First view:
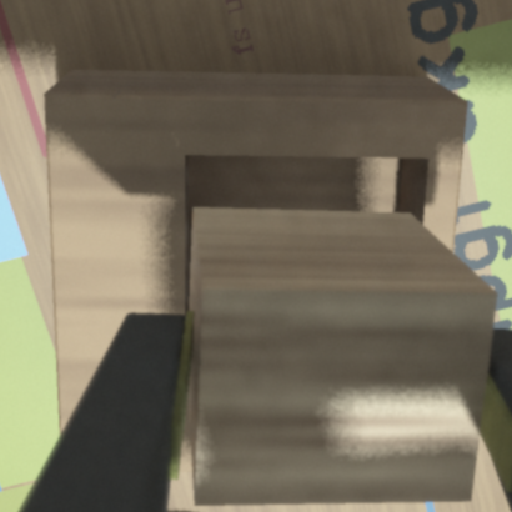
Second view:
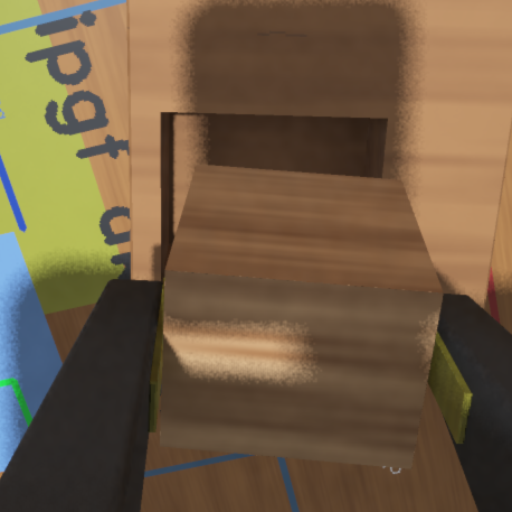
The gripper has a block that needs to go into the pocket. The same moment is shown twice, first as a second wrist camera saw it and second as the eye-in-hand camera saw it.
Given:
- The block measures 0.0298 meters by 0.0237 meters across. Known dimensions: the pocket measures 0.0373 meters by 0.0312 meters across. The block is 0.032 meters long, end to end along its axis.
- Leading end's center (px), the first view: [297, 292]
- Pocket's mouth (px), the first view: [303, 253]
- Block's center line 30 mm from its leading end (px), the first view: [340, 391]
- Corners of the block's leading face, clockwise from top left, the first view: [192, 207], [410, 212], [394, 372], [186, 371]
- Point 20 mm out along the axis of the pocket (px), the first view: [318, 304]
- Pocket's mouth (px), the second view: [270, 204]
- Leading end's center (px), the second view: [291, 245]
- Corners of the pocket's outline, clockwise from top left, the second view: [160, 111], [387, 118], [371, 289], [160, 283]
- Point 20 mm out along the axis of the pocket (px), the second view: [275, 253]
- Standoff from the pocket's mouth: 16.4 mm
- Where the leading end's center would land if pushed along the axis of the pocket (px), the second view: [285, 205]
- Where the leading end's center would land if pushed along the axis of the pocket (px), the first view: [287, 252]
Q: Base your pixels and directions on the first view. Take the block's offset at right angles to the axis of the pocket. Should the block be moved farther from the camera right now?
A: Yes
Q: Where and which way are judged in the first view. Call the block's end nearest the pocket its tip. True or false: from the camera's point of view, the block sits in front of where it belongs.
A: True
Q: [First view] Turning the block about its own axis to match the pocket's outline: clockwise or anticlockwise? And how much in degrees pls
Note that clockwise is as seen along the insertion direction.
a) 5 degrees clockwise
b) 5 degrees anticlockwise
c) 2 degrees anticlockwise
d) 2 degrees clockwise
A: c
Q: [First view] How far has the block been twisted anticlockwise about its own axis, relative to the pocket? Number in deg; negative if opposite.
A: -2
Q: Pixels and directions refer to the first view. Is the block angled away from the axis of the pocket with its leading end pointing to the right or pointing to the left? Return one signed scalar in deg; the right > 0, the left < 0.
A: -4
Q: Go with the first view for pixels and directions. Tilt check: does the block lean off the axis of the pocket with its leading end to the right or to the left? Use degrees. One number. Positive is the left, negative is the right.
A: +4
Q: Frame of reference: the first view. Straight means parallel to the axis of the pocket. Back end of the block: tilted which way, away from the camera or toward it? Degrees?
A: Toward the camera, 2°
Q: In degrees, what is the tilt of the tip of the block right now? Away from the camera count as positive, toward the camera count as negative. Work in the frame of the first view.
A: +2°
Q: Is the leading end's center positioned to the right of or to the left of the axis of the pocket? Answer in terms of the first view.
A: Left
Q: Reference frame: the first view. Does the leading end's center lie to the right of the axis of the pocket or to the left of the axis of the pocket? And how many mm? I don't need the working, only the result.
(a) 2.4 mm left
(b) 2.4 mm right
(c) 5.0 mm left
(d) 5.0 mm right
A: a
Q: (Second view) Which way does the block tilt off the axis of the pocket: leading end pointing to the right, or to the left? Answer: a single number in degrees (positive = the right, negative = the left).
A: +4
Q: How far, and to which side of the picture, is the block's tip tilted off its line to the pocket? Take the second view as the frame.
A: 4° to the right
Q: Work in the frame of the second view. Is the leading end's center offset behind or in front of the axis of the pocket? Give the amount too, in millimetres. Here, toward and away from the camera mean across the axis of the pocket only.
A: Behind, 0.6 mm
